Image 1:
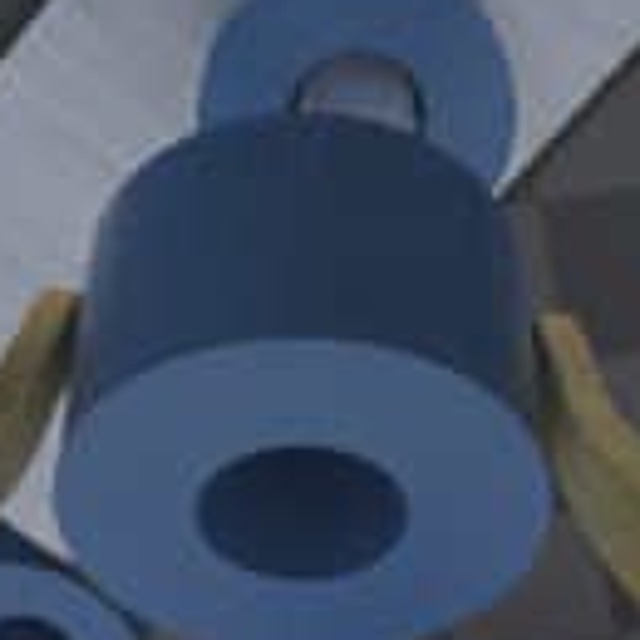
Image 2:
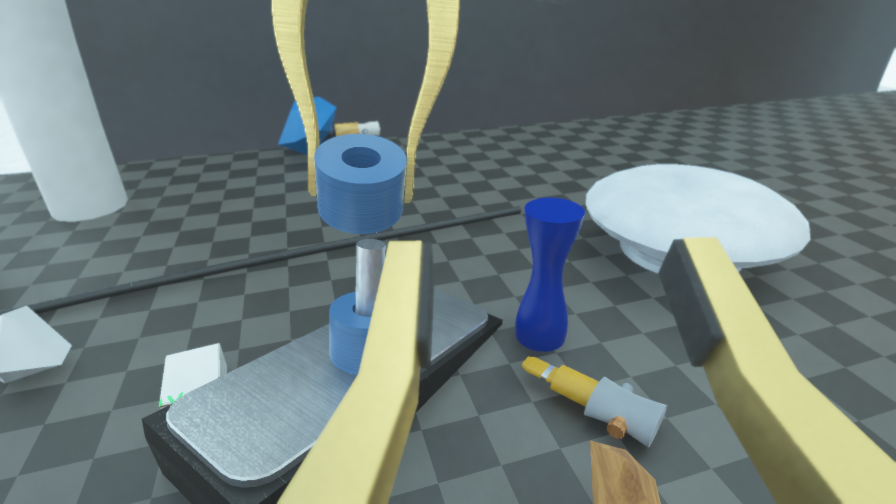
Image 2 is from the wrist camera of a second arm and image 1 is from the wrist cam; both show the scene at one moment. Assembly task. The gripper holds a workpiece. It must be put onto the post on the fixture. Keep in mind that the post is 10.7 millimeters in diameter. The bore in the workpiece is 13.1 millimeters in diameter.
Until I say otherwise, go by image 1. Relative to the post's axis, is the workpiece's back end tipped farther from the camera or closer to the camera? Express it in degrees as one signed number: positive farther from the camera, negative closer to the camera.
21
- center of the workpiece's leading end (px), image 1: [304, 283]
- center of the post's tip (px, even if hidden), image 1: [360, 213]
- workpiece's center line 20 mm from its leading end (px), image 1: [302, 502]
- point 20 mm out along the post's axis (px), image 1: [363, 312]
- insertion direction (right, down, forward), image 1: [0.00, -0.30, 0.95]
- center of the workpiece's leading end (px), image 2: [360, 207]
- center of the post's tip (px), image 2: [371, 244]
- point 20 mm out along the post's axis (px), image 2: [372, 192]
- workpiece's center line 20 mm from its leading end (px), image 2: [361, 160]
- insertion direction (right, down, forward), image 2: [-0.09, 0.92, 0.38]
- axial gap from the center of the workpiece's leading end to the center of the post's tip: 14 mm
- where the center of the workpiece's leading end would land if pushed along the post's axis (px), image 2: [360, 243]
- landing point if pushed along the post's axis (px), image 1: [308, 215]

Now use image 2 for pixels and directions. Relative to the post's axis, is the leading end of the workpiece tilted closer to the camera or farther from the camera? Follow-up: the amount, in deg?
farther, 21 degrees

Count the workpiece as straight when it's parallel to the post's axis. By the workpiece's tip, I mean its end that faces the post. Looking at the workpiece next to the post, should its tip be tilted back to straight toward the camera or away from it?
Its tip should be tilted back toward the camera.
